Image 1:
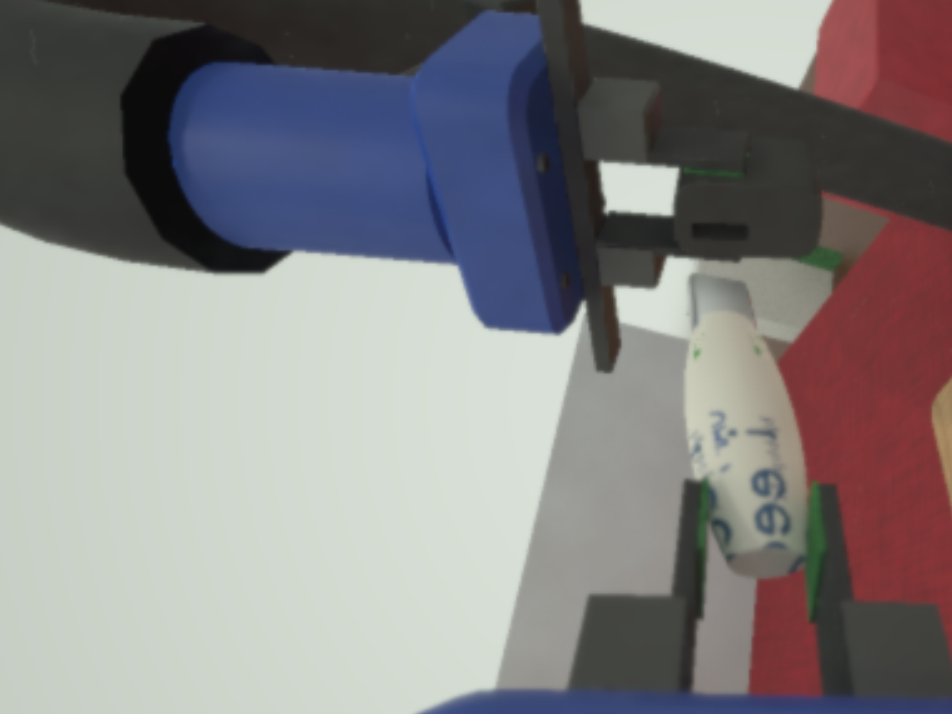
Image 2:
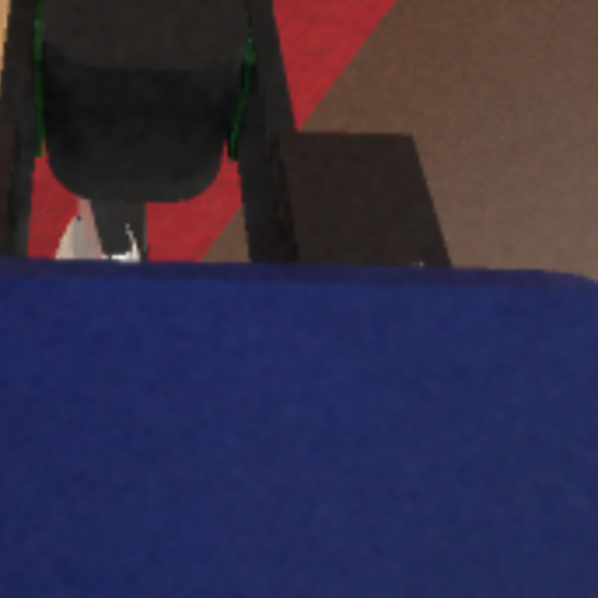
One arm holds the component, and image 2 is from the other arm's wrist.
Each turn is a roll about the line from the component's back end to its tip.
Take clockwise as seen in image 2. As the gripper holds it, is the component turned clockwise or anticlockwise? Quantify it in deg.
16 degrees anticlockwise
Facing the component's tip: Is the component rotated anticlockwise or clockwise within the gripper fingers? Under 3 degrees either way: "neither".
anticlockwise
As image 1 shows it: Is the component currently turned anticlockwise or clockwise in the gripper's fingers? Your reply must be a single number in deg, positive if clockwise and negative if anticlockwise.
16
